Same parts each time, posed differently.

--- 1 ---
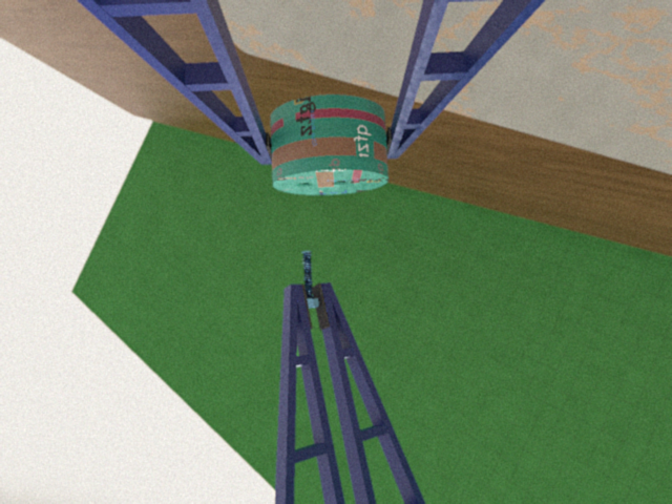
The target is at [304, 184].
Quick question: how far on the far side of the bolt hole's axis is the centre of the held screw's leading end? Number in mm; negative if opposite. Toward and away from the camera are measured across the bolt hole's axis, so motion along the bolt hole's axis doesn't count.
1
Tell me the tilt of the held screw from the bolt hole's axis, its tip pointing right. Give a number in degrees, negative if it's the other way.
0
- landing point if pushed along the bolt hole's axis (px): [304, 185]
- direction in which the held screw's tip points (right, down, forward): [-0.05, -1.00, 0.05]

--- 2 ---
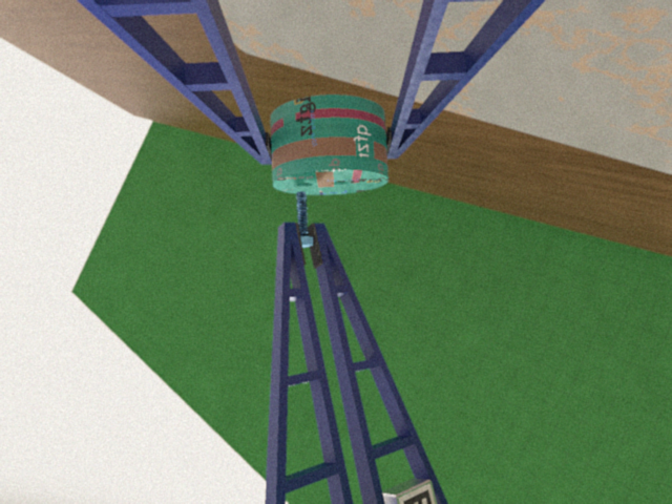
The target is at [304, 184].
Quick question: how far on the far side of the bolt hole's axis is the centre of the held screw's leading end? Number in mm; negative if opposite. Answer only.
3
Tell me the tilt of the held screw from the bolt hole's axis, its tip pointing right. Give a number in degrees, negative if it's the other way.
0
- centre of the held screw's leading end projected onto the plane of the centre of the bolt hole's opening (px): [301, 186]
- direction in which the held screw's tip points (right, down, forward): [-0.06, -0.99, 0.12]

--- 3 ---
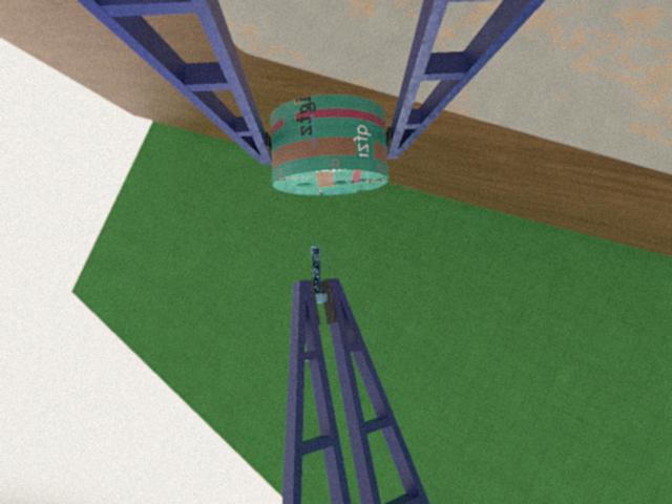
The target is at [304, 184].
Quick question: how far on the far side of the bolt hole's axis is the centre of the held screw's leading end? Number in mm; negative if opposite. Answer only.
2
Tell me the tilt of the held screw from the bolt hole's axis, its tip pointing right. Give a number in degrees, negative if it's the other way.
0
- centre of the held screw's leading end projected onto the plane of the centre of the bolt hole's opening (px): [312, 185]
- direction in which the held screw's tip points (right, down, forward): [-0.05, -1.00, 0.05]

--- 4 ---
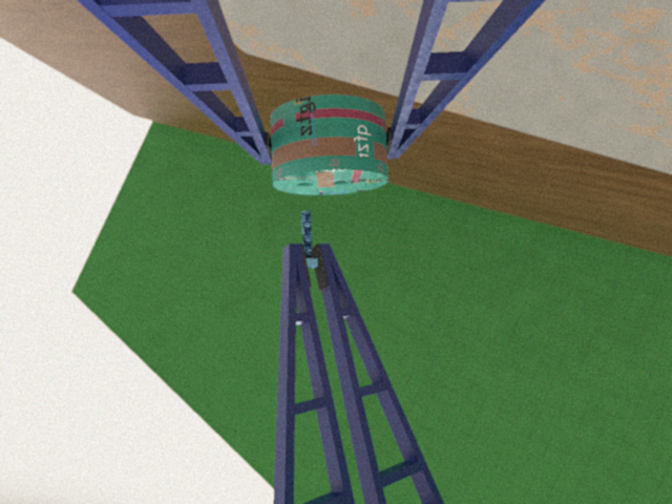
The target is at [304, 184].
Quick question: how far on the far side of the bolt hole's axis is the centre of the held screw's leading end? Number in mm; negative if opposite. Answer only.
0
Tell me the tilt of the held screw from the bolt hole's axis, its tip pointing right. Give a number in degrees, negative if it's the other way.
0
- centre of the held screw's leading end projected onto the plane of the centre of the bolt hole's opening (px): [304, 184]
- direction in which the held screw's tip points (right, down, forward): [-0.05, -1.00, 0.05]

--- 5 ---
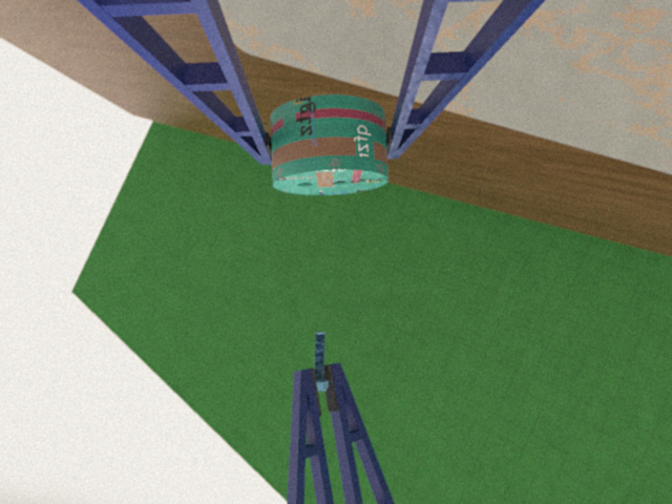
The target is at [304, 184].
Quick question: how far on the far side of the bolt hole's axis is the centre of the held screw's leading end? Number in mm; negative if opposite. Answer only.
1
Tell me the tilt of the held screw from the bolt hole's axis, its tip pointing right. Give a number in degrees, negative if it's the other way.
4
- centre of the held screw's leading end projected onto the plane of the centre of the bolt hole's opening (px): [313, 184]
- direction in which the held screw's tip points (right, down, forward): [0.02, -1.00, 0.06]

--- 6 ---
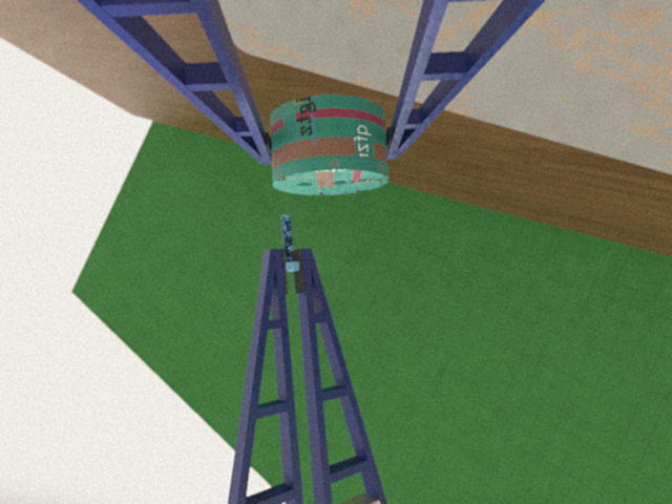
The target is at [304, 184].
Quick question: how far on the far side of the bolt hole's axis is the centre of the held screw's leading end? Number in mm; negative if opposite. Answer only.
1
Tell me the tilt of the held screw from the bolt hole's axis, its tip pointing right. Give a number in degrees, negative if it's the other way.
-2
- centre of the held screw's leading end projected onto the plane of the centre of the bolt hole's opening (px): [284, 185]
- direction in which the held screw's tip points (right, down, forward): [-0.09, -0.99, 0.05]

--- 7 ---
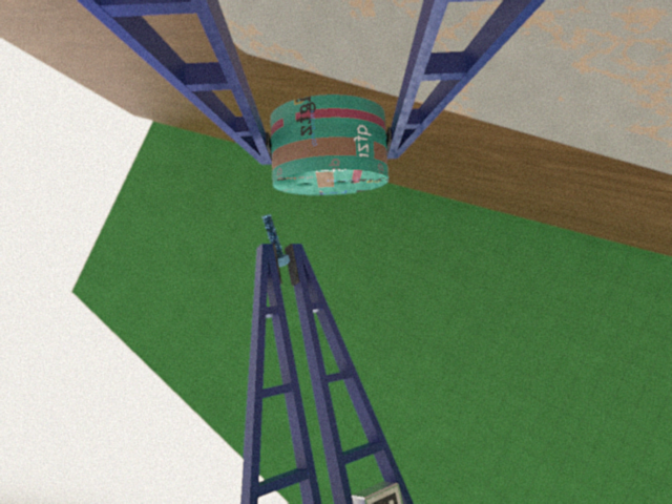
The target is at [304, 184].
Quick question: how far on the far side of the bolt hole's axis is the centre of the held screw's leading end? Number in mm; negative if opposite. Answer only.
11
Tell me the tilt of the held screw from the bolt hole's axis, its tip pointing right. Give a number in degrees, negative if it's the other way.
-15
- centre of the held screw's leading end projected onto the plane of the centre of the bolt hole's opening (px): [265, 191]
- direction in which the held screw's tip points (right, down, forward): [-0.26, -0.93, -0.25]

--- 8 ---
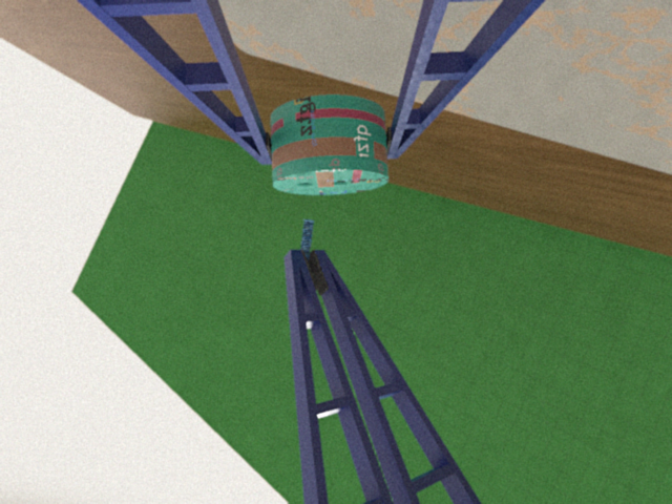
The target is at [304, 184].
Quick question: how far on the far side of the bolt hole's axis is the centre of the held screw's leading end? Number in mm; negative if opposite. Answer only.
-4
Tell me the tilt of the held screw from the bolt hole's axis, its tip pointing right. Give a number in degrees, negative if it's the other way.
9
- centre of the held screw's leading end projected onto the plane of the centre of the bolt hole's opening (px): [307, 182]
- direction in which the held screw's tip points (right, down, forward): [0.14, -0.97, -0.21]
